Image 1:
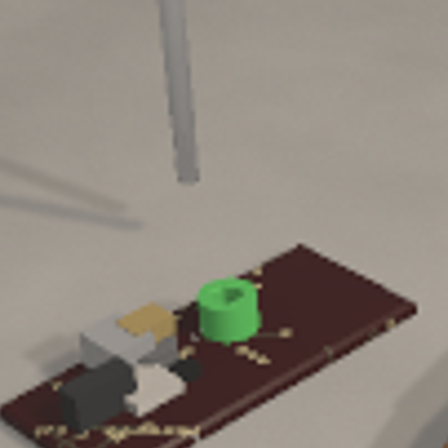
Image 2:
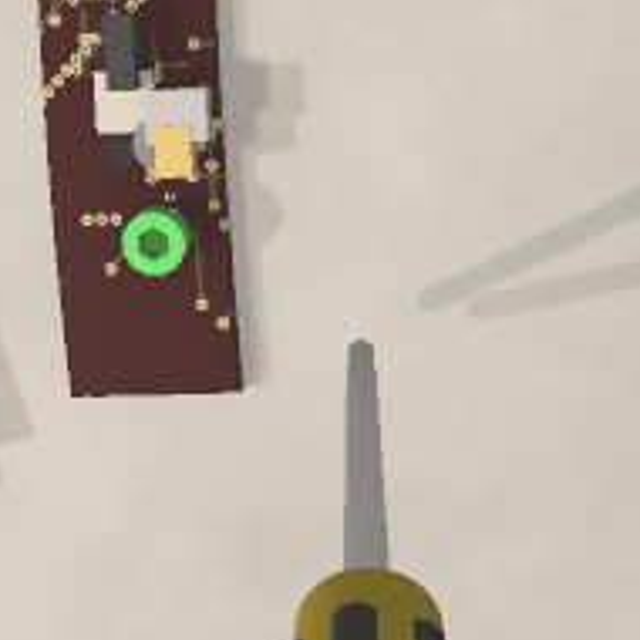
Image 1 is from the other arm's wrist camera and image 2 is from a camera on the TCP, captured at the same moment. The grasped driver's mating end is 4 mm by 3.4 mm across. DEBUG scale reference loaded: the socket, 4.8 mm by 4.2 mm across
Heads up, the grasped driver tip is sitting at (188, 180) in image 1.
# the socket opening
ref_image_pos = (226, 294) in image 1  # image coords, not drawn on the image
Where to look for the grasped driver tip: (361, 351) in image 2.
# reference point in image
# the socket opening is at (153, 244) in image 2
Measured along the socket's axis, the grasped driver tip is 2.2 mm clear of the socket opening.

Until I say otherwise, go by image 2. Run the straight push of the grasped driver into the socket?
No. Move the grasped driver 28.9 mm left and 15.0 mm toward the top of the picture. Then guide it straight in.
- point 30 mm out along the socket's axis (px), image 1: (210, 116)
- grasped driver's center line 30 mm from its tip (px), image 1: (172, 13)
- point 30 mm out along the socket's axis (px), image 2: (113, 291)
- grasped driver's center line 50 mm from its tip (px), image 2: (364, 482)
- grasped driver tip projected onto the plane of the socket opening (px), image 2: (360, 347)
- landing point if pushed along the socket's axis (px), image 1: (189, 191)
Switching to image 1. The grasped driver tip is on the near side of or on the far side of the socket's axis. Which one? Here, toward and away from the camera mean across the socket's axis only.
far side
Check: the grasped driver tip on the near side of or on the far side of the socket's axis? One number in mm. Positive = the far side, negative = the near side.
32.3
